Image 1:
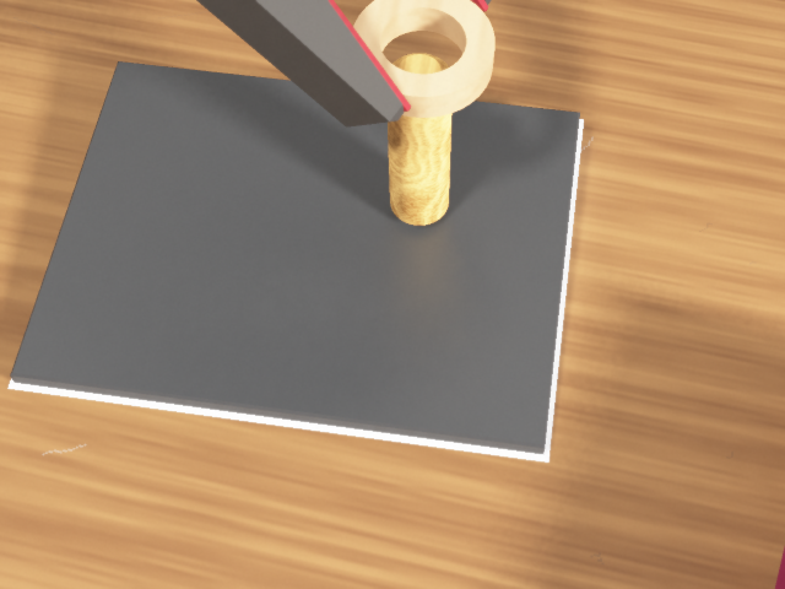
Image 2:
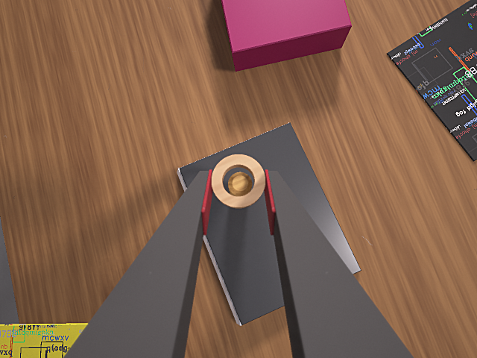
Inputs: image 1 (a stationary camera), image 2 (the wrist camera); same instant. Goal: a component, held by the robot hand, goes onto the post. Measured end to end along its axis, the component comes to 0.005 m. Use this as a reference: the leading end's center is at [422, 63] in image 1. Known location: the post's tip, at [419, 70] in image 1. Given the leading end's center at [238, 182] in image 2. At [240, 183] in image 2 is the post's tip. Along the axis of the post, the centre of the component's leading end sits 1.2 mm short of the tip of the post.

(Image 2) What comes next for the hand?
It's lined up and straight, so guide it straight on.
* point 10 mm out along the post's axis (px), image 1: [419, 28]
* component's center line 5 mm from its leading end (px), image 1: [422, 42]
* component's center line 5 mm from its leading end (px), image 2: [238, 180]
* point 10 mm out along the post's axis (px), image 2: [240, 179]
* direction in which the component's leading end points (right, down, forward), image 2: [0.01, 0.19, 0.98]
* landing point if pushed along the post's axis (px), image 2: [238, 183]
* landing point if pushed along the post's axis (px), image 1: [422, 68]
